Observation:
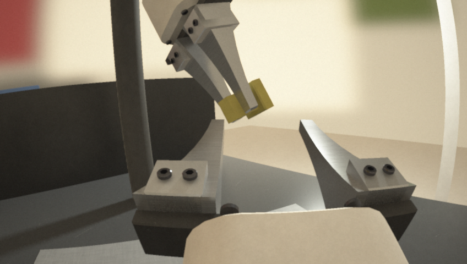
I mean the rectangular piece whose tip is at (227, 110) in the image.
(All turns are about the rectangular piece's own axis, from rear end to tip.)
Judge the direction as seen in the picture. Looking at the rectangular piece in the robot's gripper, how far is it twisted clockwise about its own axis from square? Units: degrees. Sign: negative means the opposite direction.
3
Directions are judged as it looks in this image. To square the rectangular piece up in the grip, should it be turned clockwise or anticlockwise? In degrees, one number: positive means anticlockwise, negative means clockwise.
3
